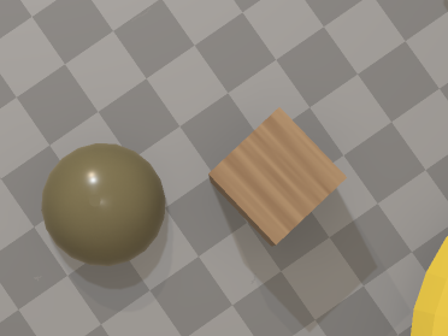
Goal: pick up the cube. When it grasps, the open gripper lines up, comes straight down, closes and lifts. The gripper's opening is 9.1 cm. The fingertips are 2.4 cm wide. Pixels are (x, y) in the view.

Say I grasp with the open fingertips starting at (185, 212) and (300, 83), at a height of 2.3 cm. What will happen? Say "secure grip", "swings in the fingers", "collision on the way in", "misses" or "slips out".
secure grip
